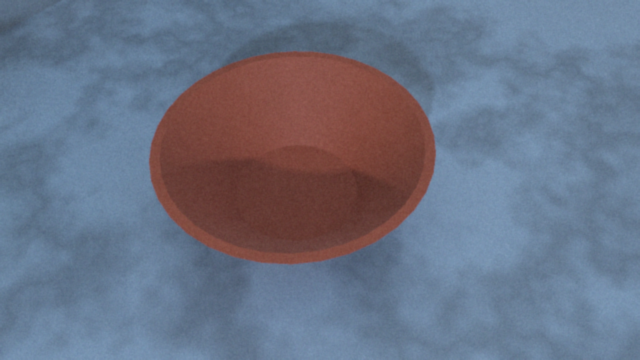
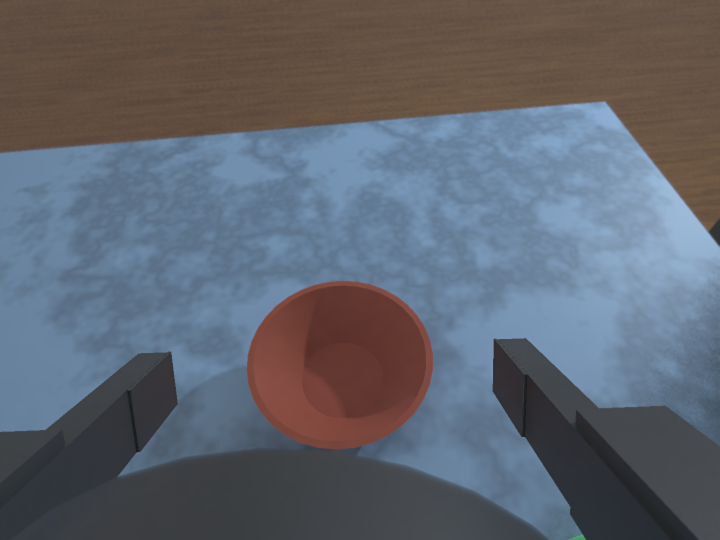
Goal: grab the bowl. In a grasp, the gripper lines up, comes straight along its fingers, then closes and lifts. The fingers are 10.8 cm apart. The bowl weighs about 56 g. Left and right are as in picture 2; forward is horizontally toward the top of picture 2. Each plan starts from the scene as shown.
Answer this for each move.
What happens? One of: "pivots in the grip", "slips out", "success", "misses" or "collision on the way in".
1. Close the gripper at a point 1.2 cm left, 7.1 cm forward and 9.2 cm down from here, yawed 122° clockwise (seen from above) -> collision on the way in
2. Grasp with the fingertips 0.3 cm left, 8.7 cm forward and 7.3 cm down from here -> slips out
